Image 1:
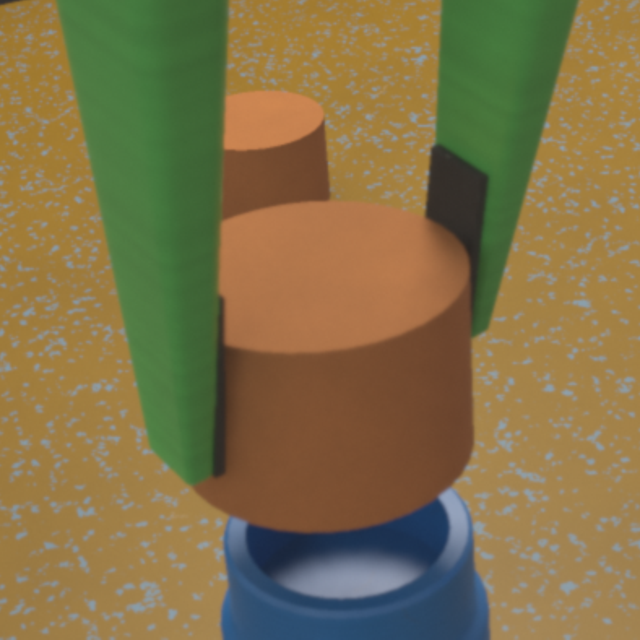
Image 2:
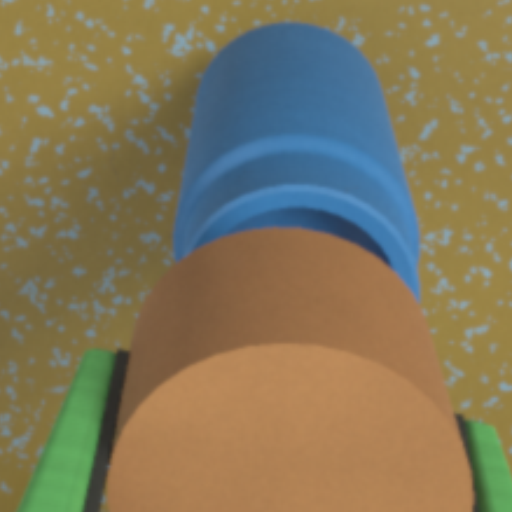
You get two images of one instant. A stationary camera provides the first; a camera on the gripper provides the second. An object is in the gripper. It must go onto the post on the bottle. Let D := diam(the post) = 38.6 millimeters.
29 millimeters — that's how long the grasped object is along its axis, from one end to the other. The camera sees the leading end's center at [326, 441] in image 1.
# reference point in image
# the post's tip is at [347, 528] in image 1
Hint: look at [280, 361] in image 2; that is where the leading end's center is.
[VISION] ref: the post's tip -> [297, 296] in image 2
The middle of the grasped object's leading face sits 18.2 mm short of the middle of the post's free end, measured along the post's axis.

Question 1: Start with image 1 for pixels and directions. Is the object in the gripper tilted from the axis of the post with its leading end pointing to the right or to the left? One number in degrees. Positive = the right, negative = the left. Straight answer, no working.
0
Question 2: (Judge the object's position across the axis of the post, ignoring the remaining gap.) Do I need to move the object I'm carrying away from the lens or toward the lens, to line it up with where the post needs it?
I need to move it away from the lens.
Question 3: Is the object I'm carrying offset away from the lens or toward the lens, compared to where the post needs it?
It's offset toward the lens.
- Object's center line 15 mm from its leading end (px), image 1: [319, 355]
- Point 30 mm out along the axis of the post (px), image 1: [333, 365]
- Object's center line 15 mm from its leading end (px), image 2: [283, 427]
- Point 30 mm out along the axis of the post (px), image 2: [302, 415]
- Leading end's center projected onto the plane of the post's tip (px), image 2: [279, 295]
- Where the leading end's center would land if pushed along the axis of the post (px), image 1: [334, 537]
